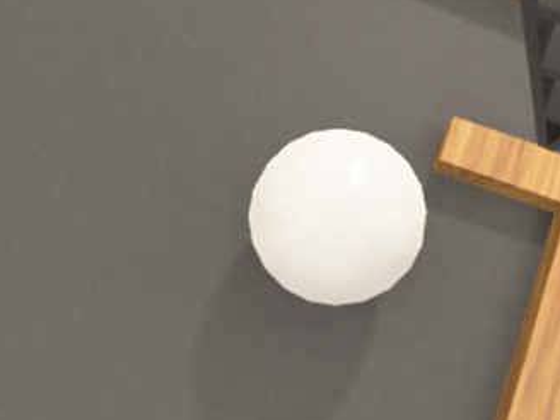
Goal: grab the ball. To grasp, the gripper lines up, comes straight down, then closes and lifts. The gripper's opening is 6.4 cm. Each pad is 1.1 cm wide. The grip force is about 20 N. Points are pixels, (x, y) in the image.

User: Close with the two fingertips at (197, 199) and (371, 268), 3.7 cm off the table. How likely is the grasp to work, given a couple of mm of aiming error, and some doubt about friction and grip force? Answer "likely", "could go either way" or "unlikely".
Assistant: unlikely
